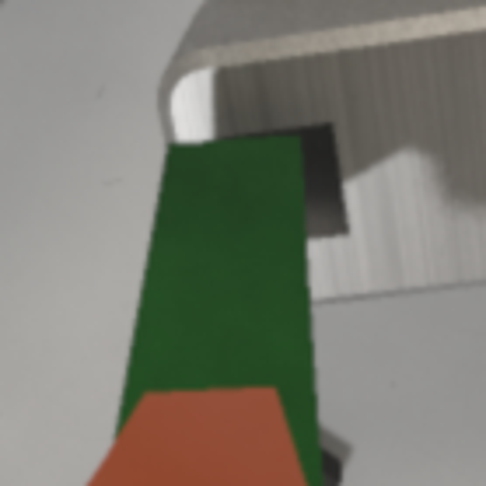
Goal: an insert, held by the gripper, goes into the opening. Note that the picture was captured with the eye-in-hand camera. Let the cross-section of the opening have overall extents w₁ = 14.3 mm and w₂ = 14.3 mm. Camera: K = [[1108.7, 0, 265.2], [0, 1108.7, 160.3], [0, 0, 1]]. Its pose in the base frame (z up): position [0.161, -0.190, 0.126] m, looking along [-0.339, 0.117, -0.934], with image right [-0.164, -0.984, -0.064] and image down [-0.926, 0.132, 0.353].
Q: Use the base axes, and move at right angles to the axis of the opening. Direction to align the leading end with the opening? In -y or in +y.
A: -y
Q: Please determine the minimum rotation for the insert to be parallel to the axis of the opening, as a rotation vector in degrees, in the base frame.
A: [-3, 7, 0]
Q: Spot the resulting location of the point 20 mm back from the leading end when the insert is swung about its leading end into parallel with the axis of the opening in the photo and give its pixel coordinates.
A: x=219, y=282
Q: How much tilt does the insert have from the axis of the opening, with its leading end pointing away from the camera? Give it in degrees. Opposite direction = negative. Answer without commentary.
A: -6
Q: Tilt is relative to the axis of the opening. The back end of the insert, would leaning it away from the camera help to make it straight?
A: No
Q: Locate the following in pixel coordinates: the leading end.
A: x=238, y=197
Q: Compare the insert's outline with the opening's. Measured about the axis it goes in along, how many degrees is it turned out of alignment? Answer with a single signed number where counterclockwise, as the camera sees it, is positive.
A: -6 degrees
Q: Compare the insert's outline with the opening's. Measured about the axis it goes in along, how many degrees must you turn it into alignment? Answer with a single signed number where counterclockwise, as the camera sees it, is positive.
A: +6 degrees
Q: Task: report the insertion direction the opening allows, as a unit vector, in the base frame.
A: [0.00, 0.00, -1.00]
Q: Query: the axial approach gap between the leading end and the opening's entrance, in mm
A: 11
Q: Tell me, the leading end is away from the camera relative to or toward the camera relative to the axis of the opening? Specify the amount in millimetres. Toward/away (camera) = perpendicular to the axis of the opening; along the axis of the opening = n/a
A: 2 mm toward
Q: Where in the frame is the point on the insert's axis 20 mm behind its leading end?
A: x=233, y=303
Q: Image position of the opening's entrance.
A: x=281, y=187
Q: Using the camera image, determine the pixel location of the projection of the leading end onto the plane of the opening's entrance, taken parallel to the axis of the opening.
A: x=246, y=162
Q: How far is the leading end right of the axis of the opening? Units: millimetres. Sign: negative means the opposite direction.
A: -5
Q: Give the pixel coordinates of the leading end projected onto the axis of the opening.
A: x=276, y=224
